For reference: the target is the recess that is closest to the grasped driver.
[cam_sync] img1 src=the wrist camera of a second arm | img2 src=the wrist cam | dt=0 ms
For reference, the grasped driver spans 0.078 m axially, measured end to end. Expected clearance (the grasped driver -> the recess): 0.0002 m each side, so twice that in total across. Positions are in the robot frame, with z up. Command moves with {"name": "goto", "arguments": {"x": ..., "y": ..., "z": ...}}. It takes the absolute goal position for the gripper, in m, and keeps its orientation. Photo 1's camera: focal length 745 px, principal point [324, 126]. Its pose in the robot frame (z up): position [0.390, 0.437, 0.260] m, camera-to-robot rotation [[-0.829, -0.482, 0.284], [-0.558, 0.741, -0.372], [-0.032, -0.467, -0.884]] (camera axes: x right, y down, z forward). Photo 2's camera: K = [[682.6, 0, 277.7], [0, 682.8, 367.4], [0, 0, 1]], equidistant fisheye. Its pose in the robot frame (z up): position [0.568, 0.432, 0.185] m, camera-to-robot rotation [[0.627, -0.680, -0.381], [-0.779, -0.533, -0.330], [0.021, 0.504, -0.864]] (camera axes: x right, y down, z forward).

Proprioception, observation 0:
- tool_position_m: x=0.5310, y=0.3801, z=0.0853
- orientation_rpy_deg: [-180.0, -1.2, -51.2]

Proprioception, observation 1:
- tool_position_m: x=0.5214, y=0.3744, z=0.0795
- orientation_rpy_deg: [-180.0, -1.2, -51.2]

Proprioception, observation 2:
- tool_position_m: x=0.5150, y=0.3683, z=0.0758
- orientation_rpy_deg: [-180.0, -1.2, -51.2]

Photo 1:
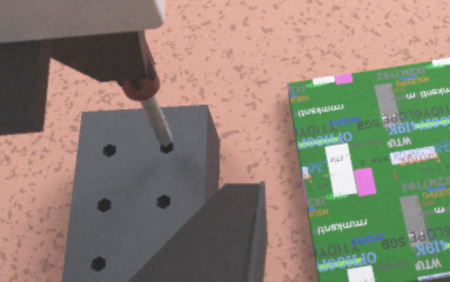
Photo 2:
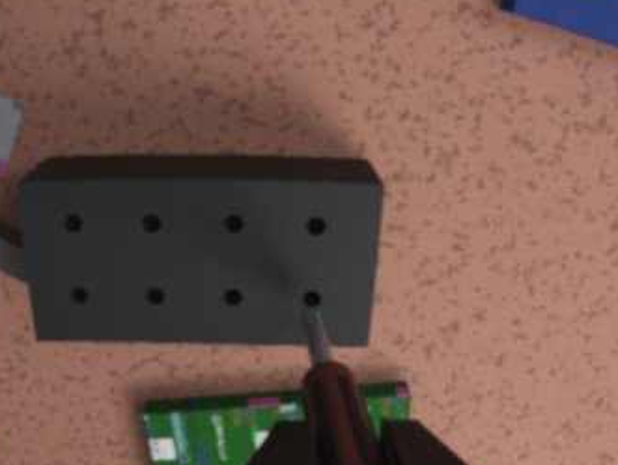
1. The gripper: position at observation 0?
x=0.5310, y=0.3801, z=0.0853

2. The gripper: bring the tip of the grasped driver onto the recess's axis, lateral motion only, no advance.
{"name": "goto", "arguments": {"x": 0.5167, "y": 0.3684, "z": 0.0758}}
